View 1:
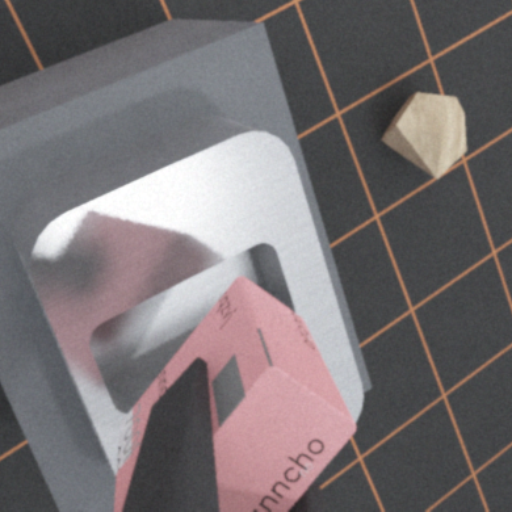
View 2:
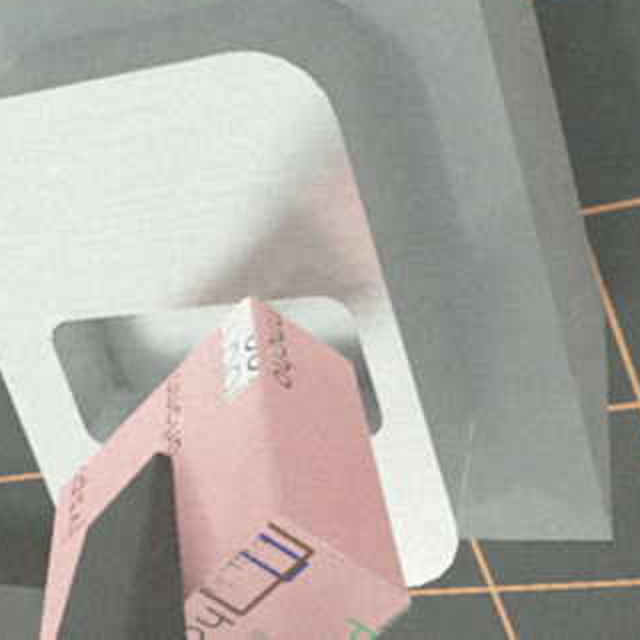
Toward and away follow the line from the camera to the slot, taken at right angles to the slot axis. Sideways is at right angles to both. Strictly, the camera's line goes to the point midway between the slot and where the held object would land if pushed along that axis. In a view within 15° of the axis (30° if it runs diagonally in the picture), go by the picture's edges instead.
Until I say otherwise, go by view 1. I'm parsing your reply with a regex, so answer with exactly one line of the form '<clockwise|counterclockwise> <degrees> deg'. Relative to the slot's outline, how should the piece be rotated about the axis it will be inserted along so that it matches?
clockwise 33 deg
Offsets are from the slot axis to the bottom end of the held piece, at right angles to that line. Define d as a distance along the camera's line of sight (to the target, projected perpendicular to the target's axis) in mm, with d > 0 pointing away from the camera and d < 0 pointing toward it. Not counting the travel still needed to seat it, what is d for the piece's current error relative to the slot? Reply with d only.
0.6
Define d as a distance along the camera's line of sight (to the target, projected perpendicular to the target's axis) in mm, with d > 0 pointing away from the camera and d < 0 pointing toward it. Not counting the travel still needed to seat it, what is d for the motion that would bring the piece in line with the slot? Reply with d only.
-0.6
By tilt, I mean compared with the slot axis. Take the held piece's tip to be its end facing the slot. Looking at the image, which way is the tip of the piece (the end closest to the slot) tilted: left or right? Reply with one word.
right
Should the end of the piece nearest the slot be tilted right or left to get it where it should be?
left
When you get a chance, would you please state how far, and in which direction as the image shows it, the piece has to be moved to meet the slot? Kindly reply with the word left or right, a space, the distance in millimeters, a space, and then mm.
right 5.2 mm
